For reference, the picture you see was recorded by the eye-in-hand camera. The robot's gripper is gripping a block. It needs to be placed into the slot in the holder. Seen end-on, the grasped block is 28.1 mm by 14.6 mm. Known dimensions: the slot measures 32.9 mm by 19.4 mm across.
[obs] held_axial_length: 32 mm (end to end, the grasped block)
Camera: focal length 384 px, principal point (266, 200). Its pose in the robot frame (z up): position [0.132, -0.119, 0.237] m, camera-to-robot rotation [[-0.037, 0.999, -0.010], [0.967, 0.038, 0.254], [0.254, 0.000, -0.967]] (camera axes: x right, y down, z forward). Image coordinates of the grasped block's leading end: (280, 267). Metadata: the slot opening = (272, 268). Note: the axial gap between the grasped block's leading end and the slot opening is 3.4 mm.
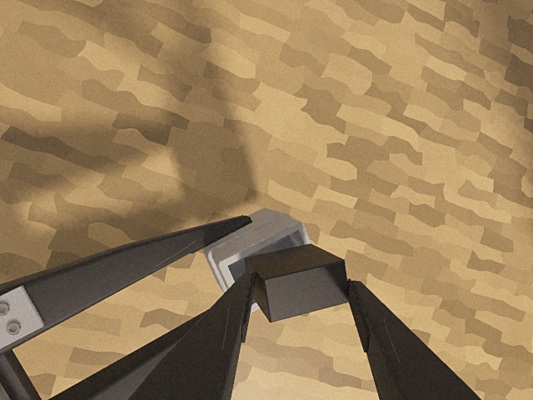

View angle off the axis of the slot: 22 degrees
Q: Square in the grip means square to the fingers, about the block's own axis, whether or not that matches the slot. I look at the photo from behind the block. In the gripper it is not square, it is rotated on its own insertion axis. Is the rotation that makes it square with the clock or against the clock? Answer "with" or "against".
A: with
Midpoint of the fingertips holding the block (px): (300, 282)
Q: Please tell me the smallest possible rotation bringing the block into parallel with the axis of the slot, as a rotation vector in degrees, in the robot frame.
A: [-3, 0, 0]
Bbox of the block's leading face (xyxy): [245, 244, 314, 291]
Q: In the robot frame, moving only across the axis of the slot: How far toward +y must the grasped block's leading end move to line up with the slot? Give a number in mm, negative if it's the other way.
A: -2.0
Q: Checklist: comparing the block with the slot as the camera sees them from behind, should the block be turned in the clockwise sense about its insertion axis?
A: No
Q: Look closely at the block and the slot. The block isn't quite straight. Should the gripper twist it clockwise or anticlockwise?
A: anticlockwise
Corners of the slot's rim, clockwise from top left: (227, 265), (298, 229), (315, 270), (246, 307)
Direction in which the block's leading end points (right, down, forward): [-0.24, -0.06, 0.97]
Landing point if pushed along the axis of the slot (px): (277, 265)
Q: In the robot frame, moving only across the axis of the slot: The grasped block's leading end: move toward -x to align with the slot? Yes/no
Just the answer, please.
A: No
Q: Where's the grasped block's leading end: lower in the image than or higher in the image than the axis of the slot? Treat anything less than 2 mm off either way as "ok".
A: ok
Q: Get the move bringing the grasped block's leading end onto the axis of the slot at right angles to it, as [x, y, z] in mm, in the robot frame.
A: [1.0, -2.0, 0.0]
